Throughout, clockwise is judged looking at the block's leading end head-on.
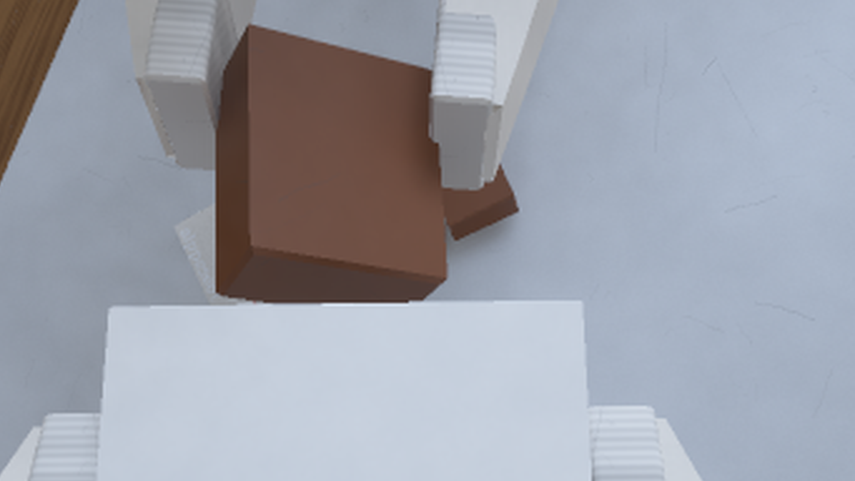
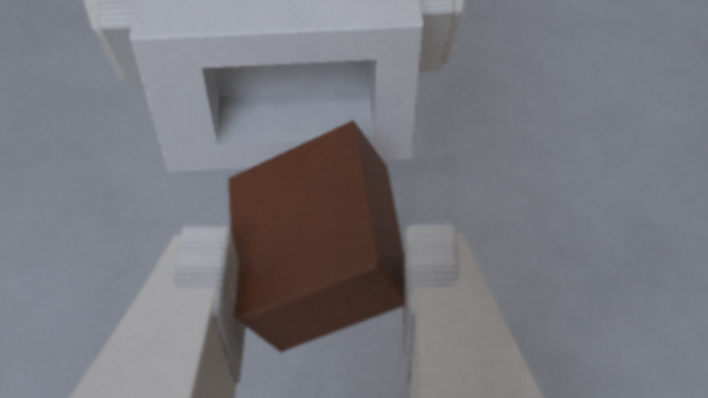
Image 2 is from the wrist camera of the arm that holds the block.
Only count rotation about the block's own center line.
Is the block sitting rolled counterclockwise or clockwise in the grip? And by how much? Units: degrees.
Clockwise, 26 degrees
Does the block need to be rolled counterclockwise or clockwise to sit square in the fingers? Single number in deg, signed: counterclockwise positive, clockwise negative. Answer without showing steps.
26
